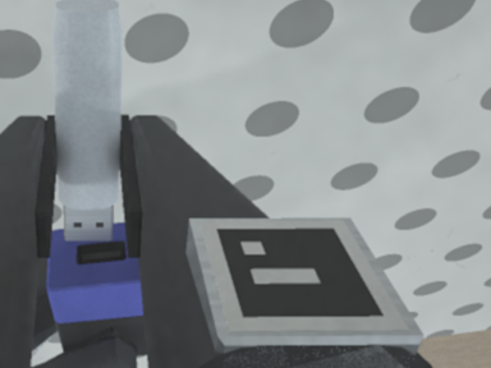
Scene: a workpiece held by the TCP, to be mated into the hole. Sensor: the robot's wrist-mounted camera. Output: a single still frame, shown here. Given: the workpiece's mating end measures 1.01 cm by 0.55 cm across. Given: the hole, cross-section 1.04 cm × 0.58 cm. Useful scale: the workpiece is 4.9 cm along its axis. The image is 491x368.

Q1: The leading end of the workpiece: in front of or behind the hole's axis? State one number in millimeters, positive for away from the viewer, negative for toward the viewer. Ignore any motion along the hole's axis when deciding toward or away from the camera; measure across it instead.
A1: +3.0
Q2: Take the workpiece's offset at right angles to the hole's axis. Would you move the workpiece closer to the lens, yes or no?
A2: Yes
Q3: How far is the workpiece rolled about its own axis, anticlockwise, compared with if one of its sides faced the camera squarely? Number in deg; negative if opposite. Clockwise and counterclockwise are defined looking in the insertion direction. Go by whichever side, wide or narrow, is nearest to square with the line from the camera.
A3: 0
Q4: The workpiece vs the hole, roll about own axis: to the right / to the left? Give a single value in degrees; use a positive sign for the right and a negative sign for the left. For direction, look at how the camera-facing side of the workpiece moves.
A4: 0
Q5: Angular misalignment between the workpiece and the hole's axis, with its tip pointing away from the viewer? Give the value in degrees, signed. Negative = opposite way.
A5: -4
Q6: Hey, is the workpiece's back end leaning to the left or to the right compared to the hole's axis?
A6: right
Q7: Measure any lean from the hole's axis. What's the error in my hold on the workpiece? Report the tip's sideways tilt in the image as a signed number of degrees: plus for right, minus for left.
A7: -8°
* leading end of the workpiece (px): (88, 233)
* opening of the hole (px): (101, 252)
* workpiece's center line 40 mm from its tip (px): (87, 53)
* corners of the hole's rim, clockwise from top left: (76, 245), (125, 240), (126, 260), (76, 265)
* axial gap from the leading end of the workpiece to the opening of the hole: 3.1 mm
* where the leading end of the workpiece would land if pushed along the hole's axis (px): (90, 243)
